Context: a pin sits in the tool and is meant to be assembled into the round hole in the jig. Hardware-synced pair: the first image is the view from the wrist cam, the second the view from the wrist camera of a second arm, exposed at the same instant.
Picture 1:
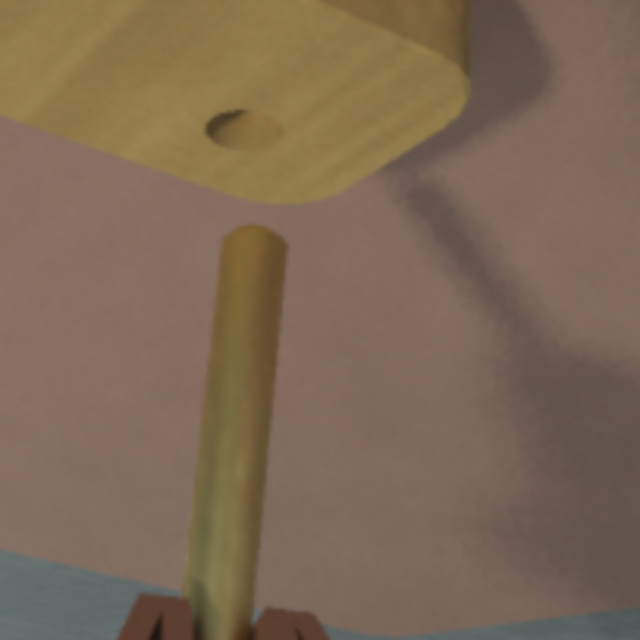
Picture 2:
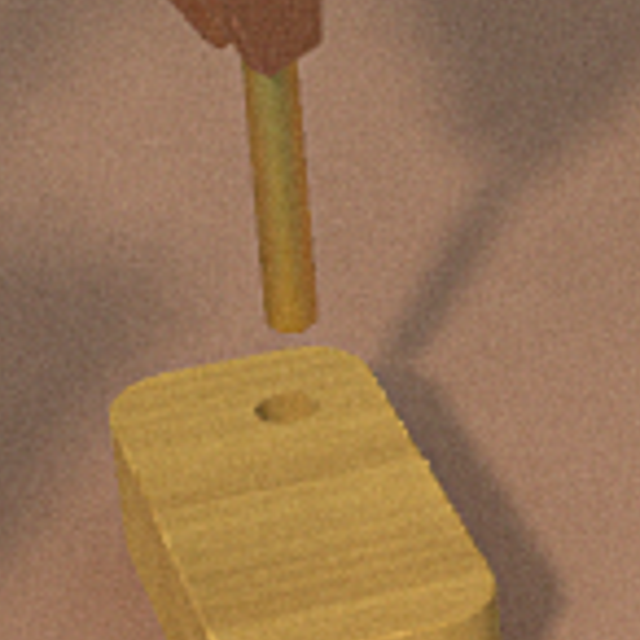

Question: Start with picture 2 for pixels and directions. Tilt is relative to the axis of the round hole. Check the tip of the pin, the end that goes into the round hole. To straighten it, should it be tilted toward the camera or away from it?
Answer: Toward the camera
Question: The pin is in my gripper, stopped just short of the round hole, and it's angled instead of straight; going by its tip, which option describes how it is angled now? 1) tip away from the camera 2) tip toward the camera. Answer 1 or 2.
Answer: 1
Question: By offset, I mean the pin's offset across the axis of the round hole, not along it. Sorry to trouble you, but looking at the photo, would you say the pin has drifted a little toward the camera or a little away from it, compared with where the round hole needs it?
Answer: away
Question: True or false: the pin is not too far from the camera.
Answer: False
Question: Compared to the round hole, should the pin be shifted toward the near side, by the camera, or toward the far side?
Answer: Toward the near side, 3.1 mm.
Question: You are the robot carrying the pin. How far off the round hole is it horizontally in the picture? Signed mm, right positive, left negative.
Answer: +1.4 mm
